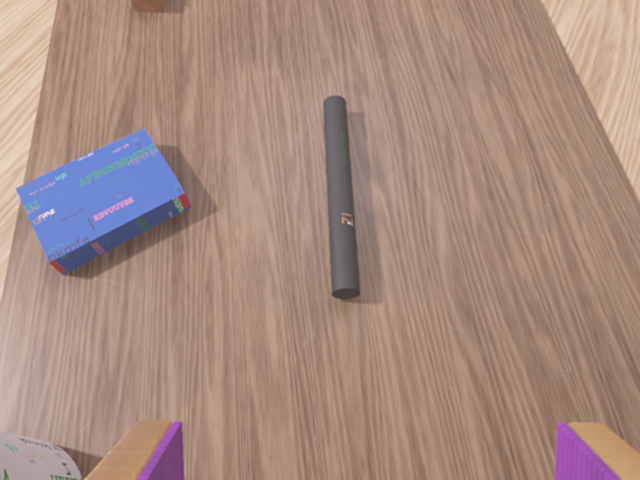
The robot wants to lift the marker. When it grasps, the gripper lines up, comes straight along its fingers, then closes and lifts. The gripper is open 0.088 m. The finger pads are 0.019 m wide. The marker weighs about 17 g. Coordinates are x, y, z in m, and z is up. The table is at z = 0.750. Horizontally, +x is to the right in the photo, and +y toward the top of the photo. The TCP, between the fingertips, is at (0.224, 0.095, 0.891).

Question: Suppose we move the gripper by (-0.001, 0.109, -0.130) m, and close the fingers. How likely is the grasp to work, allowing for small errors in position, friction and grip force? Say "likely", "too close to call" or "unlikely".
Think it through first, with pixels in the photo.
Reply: Open fingertips: (263, 270) and (420, 270)
Their height above the table: 0.011 m
Way in: clear.
The fingers overlap it by 0.011 m from their tips.
Width at the pads: 0.015 m
Once gripped, the pads press on it head-on.
Weight: about 17 g
Center of mass: (339, 189)
The pads can hold that.
Answer: likely
